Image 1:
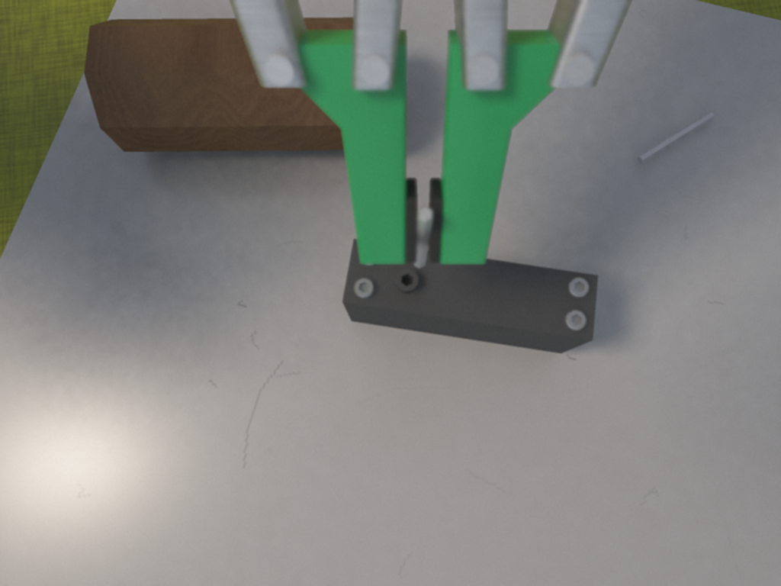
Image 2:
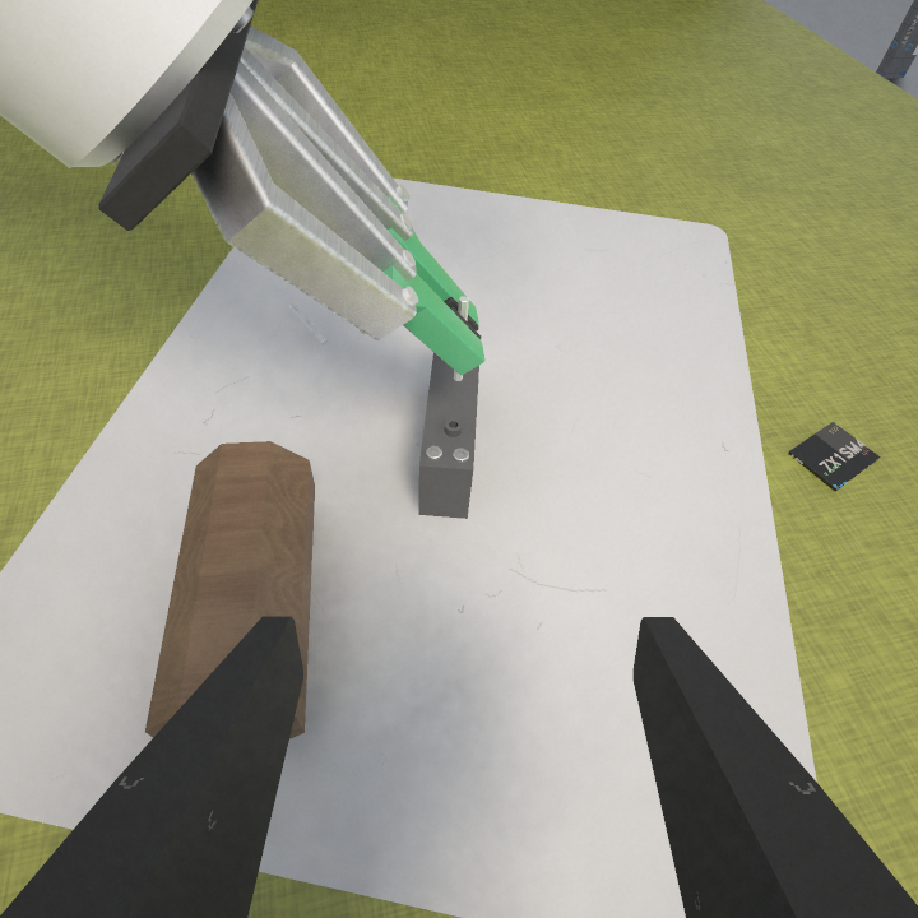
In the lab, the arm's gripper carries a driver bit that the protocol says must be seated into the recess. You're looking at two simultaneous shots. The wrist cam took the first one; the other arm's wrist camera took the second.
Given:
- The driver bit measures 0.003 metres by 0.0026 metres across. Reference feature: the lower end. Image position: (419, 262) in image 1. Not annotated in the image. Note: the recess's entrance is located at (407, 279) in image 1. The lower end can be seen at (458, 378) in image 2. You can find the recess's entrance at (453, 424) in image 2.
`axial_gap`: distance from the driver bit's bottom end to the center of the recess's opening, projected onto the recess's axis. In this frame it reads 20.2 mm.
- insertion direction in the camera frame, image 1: [-0.01, 0.22, 0.98]
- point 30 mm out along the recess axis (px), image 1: (409, 247)
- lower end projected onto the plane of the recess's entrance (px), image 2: (455, 418)
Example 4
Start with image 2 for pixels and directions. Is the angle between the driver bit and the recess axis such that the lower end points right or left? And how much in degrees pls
0°
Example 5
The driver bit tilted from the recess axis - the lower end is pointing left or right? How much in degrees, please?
0°
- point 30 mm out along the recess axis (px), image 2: (457, 363)
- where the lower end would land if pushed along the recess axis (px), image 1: (416, 282)
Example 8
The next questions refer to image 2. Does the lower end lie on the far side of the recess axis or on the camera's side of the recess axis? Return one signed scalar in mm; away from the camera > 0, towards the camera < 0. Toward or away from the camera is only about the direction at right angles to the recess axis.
2.8
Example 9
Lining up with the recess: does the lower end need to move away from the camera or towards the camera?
towards
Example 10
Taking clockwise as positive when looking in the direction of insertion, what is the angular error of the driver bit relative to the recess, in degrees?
-9°
